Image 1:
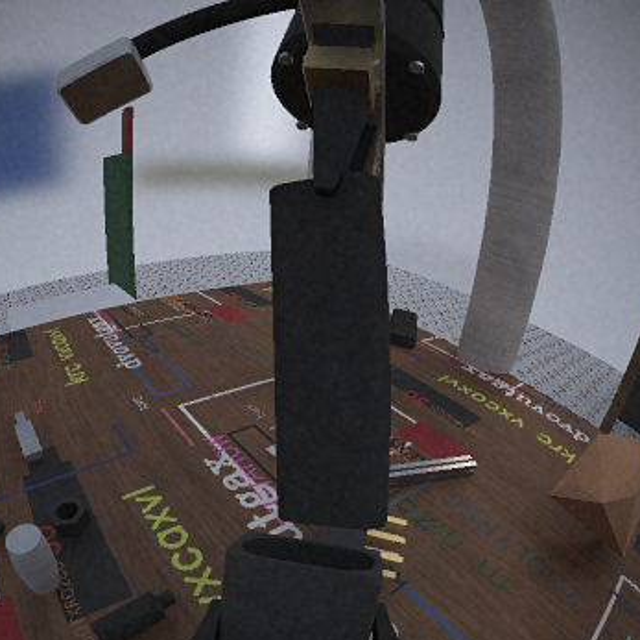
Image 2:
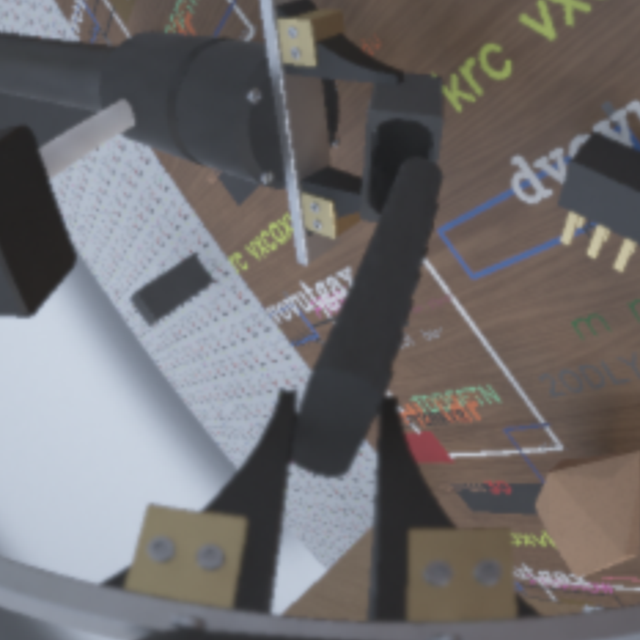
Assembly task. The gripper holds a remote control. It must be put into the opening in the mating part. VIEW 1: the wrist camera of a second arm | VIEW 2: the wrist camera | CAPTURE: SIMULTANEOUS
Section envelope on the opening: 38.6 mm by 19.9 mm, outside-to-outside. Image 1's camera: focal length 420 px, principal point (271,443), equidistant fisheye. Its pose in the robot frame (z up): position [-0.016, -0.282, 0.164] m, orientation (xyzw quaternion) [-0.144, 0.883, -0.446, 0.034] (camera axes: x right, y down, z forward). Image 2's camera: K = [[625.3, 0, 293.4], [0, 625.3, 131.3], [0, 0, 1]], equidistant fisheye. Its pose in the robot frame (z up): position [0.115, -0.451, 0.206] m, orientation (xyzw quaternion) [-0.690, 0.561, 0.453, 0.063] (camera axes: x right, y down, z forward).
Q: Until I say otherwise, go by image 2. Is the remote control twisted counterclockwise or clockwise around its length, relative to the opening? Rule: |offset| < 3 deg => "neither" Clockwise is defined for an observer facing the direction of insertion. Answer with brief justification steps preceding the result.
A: Across its leading end, its midline runs from (391,196) to (432,210)
Matched to the opening, that would run from (390,199) to (433,206)
So it's rolled about 10° clockwise
=> clockwise

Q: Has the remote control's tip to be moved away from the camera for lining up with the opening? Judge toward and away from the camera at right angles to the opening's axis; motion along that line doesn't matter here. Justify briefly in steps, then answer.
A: Image 2: leading end at (412,203), opening at (399,172)
Image 1: leading end at (332,518), opening at (308,552)
Let g be the gap along the axis, d the offset away from image 2's camera, and s the offset to the right in image 2
s ≈ 5.0 mm
In image 2 it looks 9.5 mm out along the axis: 0.52 g + 0.85 d - 0.02 s = 9.5
In image 1 it looks 10.7 mm out along the axis: 0.95 g - 0.03 d + 0.31 s = 10.7
Solving: g = 9.8 mm, d = 5.3 mm
=> no

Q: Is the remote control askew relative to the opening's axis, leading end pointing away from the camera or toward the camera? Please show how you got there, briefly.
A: If it were straight, the remote control would be seen about 34° from end-on
It's seen about 28° from end-on
Its tail end leans 34 - 28 = 6° toward the camera, so its leading end points away from the camera
=> away

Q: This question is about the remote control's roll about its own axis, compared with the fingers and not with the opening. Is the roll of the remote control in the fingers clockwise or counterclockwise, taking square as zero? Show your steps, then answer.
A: Across its leading end, its midline runs from (391,196) to (432,210)
Square in the fingers, that would run from (390,200) to (433,206)
So it's rolled about 11° clockwise
=> clockwise

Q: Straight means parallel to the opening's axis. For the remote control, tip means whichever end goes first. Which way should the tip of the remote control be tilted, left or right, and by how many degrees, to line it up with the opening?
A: Left, 7 degrees

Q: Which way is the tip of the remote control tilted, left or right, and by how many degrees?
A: Right, 7 degrees

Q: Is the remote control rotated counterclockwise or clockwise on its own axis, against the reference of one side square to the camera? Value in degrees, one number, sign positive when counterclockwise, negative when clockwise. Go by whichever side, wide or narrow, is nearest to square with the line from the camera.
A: 0

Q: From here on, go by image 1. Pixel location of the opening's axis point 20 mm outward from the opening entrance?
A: (317,484)

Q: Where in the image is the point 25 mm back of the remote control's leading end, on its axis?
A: (332,434)

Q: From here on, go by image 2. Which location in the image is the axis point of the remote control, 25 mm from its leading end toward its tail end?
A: (398,242)

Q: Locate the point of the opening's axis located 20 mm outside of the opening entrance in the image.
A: (395,206)

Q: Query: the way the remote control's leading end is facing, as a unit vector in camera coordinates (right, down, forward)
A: [0.32, -0.35, 0.88]

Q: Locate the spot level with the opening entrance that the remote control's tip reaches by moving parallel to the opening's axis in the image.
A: (413,186)

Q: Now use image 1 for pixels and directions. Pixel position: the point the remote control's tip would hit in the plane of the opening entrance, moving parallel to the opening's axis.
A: (327,549)

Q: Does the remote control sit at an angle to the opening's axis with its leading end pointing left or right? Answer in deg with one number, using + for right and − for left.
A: 7
